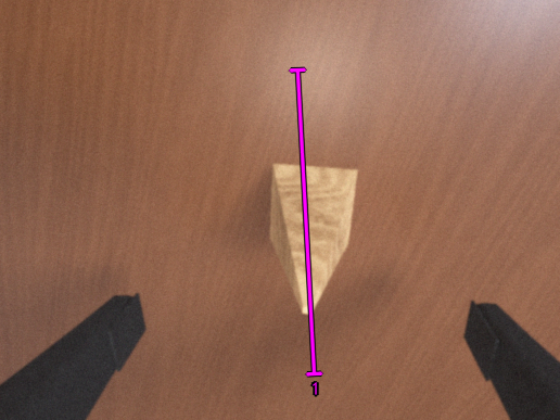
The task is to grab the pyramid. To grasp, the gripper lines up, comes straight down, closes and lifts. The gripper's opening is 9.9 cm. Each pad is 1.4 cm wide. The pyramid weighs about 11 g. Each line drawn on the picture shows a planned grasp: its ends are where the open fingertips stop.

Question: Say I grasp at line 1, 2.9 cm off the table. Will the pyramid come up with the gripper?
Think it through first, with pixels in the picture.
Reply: Open fingertips: (297, 70) and (314, 373)
Way in: clear.
The fingers overlap it by 2.5 cm from their tips.
Width at the pads: 1.5 cm
Once gripped, the pads press on it about 15° from head-on.
Weight: about 11 g
Center of mass: (311, 223), 0.0 cm horizontally from the middle of where it's gripped
The pads can hold that.
Answer: Yes.
